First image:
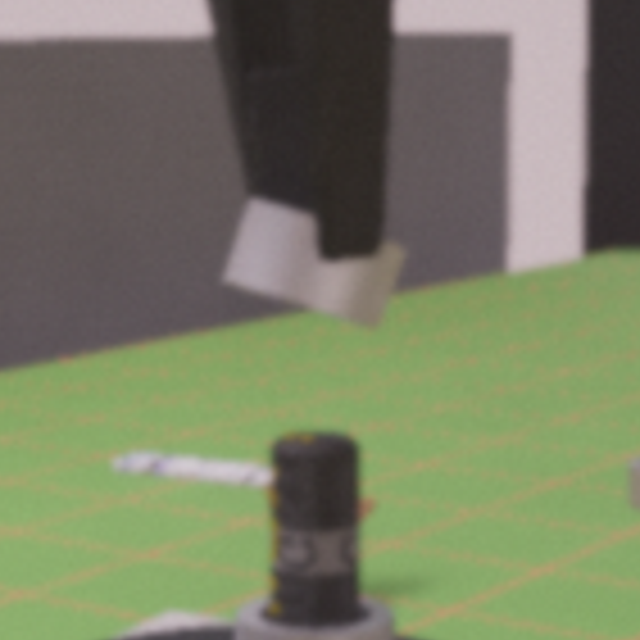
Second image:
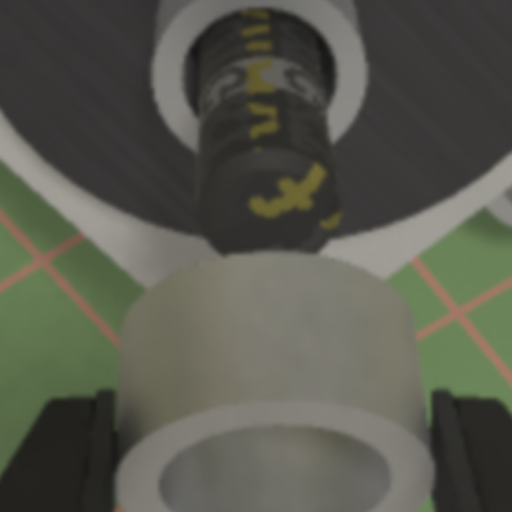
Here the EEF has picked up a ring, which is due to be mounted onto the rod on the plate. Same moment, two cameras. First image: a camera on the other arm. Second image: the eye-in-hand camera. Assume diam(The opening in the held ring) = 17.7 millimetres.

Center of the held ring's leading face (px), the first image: [301, 306]
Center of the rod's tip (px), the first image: [315, 437]
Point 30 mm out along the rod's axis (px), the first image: [314, 239]
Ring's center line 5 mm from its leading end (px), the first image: [311, 274]
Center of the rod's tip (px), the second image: [269, 218]
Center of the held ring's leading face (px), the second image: [267, 335]
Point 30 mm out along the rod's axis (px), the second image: [285, 445]
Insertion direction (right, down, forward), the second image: [0.00, -0.35, 0.94]
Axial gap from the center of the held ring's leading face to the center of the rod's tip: 20.3 mm
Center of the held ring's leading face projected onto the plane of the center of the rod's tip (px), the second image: [258, 196]
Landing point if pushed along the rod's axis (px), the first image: [301, 439]
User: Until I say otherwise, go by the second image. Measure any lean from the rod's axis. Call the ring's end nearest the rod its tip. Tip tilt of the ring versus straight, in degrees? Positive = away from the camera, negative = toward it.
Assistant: -20°
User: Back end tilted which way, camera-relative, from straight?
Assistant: Away from the camera.
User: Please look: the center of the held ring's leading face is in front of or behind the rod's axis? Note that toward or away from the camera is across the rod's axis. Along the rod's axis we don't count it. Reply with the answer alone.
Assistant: In front
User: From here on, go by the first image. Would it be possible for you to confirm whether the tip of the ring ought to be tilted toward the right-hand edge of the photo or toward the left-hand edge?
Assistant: It ought to be tilted toward the right-hand edge.
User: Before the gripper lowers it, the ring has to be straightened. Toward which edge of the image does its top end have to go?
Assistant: Left
